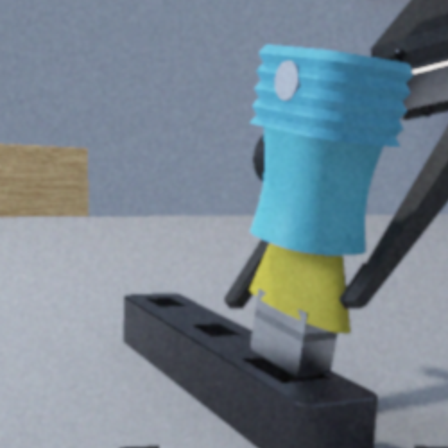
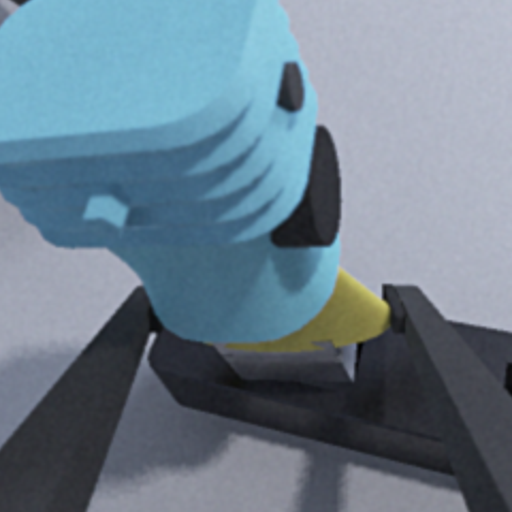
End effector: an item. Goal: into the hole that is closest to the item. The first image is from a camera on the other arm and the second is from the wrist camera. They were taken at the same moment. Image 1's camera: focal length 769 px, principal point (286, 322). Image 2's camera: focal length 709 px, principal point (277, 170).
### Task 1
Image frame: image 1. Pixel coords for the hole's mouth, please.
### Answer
(284, 368)
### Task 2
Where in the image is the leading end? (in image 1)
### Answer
(289, 361)
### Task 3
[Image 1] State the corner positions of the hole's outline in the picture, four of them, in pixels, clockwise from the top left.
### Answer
(240, 358), (286, 354), (331, 378), (282, 383)
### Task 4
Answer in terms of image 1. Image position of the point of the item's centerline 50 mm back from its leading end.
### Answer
(313, 206)
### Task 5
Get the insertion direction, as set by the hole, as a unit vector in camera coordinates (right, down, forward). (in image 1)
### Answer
[-0.05, 0.98, 0.21]
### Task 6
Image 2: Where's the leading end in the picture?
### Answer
(301, 353)
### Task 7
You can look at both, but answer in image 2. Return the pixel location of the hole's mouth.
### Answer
(298, 344)
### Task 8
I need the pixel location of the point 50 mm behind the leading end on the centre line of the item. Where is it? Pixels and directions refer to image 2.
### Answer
(224, 232)
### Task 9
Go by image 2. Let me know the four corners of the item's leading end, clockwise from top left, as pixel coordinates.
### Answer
(255, 326), (356, 326), (351, 382), (246, 379)
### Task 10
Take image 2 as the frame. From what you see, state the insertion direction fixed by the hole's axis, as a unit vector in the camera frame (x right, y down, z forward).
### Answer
[0.17, 0.63, 0.76]
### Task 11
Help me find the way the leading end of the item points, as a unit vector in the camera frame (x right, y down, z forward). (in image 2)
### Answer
[0.29, 0.61, 0.74]
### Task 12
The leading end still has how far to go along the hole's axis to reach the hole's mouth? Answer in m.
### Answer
0.0017 m
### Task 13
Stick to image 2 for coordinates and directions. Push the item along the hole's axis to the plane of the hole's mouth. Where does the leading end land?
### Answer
(302, 356)
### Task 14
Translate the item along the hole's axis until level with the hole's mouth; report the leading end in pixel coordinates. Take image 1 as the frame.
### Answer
(289, 366)
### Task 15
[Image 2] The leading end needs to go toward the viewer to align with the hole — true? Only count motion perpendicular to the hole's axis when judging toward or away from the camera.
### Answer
no
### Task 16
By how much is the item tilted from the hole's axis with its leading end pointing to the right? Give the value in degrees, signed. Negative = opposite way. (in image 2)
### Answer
+7
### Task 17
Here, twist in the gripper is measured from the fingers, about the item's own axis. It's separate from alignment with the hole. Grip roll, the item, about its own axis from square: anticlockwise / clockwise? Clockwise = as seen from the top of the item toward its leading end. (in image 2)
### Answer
clockwise
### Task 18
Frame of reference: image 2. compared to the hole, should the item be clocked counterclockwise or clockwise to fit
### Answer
clockwise
